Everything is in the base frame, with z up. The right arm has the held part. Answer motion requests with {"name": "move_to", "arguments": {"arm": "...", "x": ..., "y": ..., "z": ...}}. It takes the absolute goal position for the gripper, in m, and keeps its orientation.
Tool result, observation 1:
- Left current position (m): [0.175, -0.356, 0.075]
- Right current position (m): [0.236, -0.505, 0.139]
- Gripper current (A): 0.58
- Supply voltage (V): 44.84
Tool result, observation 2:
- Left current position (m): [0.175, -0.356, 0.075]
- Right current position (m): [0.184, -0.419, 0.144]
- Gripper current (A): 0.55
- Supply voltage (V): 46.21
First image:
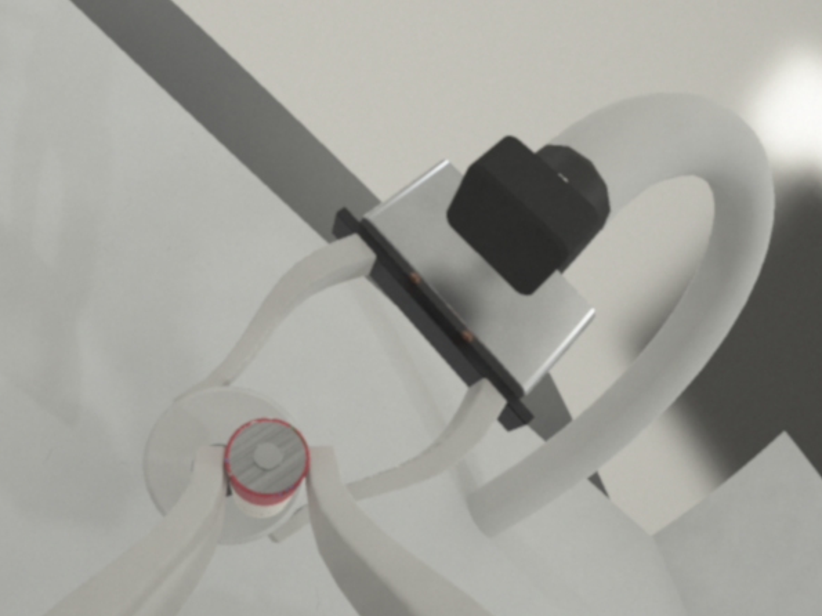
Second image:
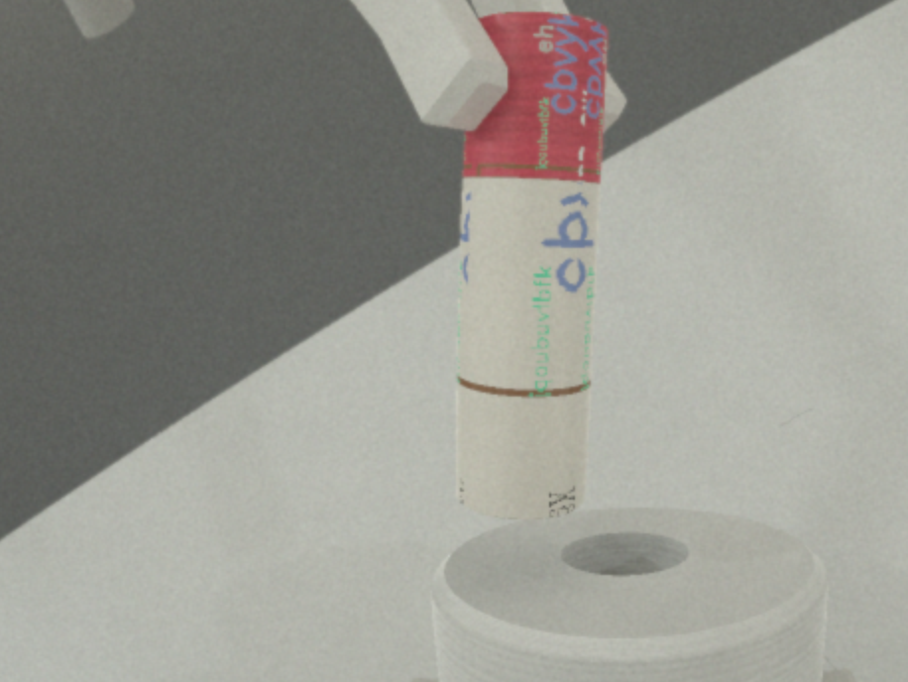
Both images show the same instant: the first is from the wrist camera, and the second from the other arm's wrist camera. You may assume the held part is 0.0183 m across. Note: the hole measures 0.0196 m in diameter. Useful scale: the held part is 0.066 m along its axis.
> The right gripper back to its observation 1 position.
{"name": "move_to", "arguments": {"arm": "right", "x": 0.236, "y": -0.505, "z": 0.139}}
